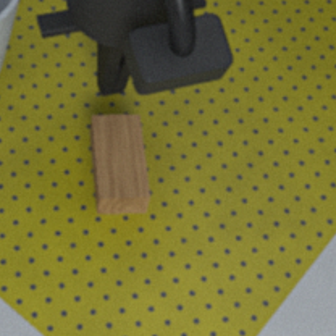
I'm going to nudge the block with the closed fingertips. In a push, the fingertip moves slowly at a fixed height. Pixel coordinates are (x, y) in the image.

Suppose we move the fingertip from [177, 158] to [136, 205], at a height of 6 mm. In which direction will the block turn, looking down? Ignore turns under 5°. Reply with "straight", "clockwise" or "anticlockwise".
clockwise
